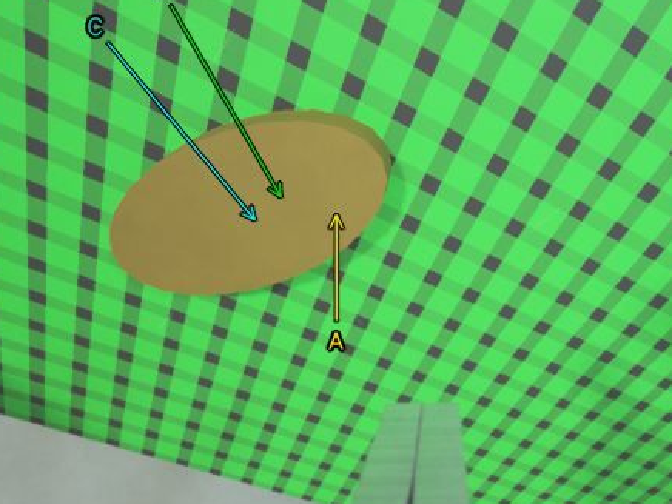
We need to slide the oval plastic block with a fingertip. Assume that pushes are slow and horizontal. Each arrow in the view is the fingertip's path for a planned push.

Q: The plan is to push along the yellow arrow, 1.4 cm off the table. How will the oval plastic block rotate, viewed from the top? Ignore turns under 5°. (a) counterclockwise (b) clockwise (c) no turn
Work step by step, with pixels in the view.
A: The push goes from (336, 320) to (336, 215).
In the view, it goes mostly up.
The center of mass is at (248, 210). Projected to the push's height, it's at (245, 214).
The push's line passes right of the center of mass.
Pushing up, right of the center of mass, turns it counterclockwise.
Answer: a
